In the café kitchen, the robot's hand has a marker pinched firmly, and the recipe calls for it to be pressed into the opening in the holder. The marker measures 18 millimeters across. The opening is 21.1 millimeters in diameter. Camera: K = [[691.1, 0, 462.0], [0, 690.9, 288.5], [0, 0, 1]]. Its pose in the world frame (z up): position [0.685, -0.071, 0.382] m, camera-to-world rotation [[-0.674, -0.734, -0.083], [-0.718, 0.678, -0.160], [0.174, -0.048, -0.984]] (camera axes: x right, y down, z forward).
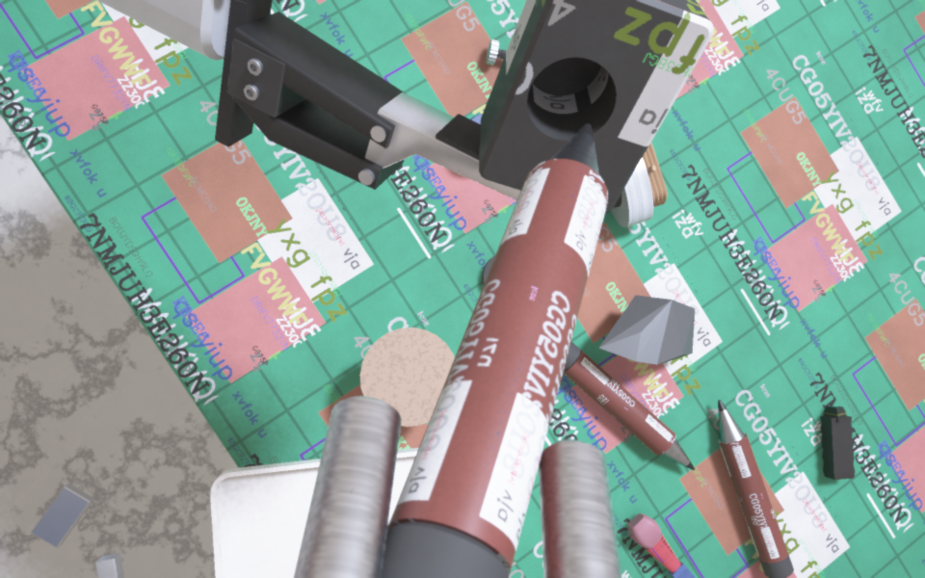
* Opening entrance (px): (571, 100)
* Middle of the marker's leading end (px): (587, 126)
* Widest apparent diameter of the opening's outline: 91 px
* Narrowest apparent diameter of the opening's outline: 81 px
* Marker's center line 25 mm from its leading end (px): (565, 192)
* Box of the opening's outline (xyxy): [527, 57, 616, 140]
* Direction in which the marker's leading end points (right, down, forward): [0.30, -0.71, 0.64]
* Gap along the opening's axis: 5.3 mm
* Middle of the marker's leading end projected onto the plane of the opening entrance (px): (585, 116)
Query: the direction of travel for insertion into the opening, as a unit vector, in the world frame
[0.39, -0.59, -0.71]
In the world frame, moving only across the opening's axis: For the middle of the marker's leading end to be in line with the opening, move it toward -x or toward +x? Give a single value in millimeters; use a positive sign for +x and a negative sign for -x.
5.0
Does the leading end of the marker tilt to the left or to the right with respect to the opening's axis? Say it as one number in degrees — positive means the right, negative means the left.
17
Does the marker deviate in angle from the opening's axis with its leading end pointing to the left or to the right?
Right
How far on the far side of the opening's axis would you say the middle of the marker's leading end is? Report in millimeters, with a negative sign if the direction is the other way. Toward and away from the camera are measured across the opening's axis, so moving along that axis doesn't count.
4.9
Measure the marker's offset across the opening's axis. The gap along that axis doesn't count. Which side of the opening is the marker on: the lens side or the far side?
the far side
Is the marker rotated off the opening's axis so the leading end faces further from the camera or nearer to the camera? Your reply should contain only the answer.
Nearer
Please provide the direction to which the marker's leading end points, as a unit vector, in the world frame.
[0.26, -0.80, -0.54]
